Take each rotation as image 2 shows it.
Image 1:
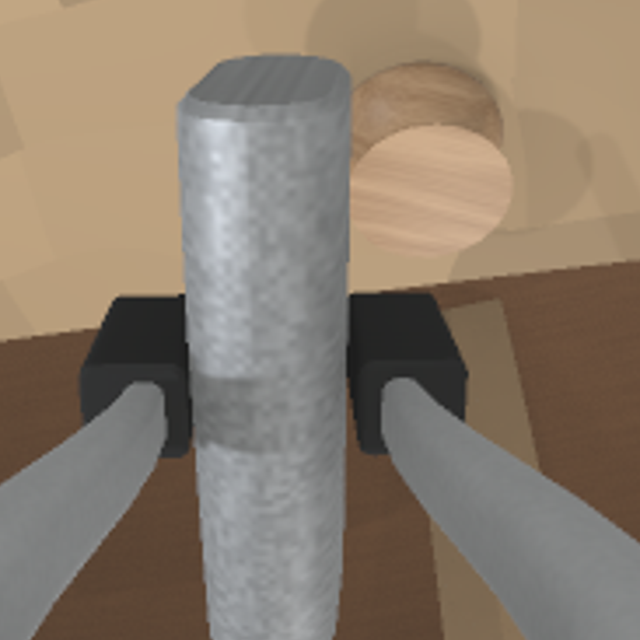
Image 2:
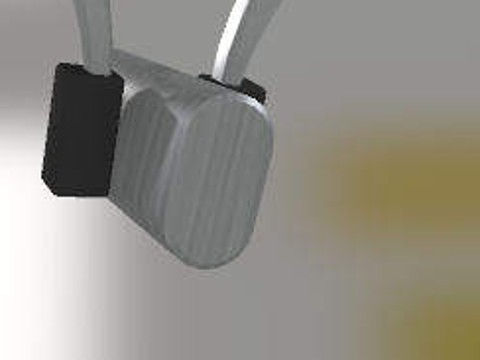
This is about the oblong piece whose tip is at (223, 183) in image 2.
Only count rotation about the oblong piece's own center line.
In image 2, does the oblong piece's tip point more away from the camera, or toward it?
toward
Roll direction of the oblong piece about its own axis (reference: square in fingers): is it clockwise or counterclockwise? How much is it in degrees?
clockwise, 7 degrees
